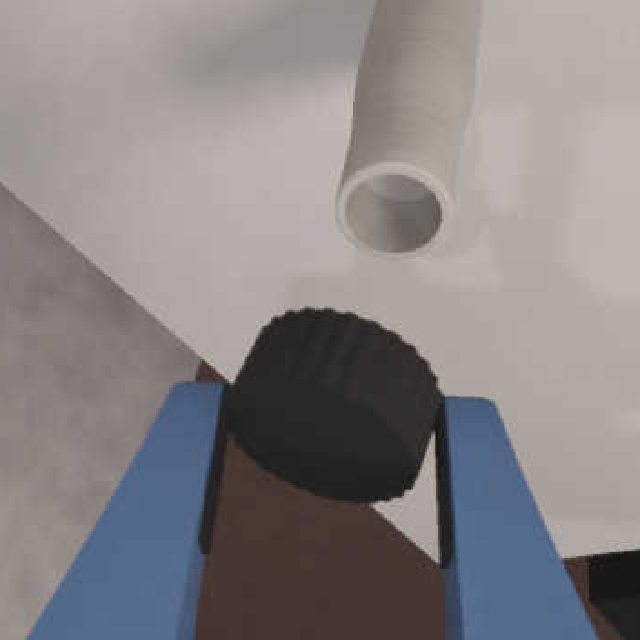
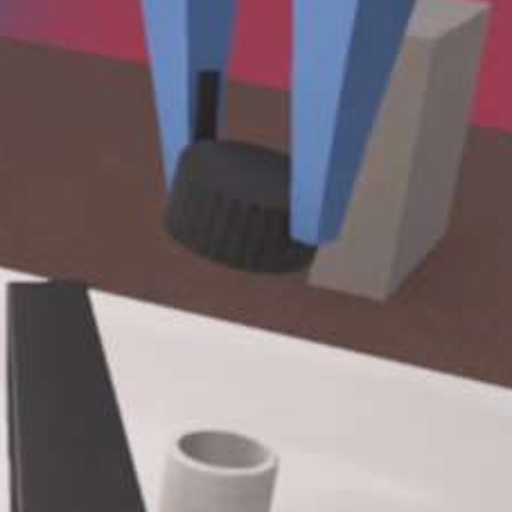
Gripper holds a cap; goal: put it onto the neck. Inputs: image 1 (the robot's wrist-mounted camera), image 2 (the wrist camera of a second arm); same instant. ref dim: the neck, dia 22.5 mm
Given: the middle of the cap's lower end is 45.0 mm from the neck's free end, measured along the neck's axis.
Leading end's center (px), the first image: (346, 378)
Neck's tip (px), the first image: (393, 215)
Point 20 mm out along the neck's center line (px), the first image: (380, 290)
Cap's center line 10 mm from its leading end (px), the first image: (324, 432)
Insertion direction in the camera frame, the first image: [0.16, -0.82, 0.55]
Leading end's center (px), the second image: (238, 236)
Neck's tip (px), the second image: (223, 449)
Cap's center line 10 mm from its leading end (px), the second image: (253, 187)
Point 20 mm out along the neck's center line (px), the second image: (238, 355)
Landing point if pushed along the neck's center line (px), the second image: (204, 458)
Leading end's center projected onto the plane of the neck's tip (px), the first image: (382, 187)
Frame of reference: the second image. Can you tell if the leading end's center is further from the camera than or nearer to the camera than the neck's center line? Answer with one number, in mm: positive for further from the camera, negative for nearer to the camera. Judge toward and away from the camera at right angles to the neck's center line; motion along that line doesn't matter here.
-5.7
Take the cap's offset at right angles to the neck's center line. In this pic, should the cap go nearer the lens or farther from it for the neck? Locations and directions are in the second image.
Farther
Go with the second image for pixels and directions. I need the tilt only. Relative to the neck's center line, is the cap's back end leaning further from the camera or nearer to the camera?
Nearer
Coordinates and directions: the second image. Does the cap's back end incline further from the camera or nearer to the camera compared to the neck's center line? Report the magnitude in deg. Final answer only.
Nearer, 7.5°
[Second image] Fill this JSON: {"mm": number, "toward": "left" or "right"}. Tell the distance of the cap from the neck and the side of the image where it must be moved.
{"mm": 3.3, "toward": "right"}
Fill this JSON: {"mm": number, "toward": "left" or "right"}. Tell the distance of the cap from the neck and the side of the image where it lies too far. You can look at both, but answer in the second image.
{"mm": 3.3, "toward": "left"}
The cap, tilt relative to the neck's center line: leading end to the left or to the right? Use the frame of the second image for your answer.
Left
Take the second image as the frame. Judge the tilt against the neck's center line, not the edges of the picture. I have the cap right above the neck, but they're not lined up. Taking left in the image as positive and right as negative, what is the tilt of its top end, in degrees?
-7.0°
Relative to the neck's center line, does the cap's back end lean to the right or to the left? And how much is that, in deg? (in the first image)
Left, 10.1°
